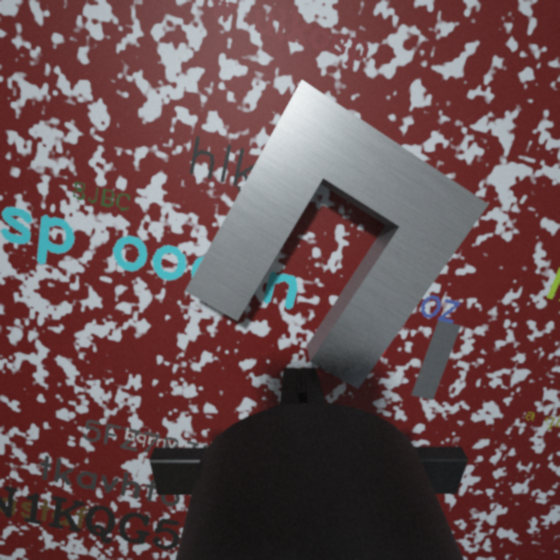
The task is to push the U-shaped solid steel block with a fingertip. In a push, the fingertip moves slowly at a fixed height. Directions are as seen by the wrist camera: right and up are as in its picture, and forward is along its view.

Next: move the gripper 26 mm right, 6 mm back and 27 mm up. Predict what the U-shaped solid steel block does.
It slides, and turns counterclockwise by about 15° (seen from above).

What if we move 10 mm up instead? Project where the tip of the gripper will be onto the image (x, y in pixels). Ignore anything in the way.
(299, 355)

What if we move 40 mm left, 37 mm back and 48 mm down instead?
(204, 521)

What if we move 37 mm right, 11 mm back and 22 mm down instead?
(379, 427)
